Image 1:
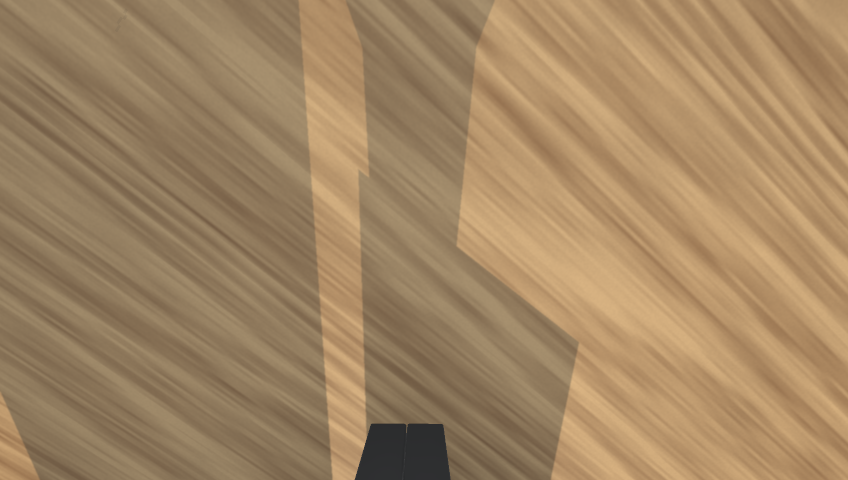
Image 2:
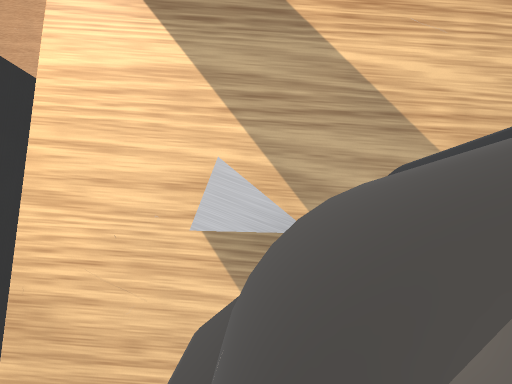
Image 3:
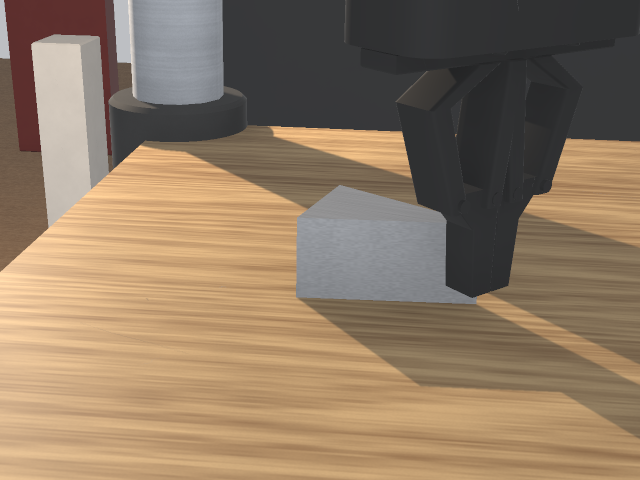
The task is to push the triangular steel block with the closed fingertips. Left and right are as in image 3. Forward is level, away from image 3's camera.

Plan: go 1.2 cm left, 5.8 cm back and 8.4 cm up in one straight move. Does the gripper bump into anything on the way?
No.
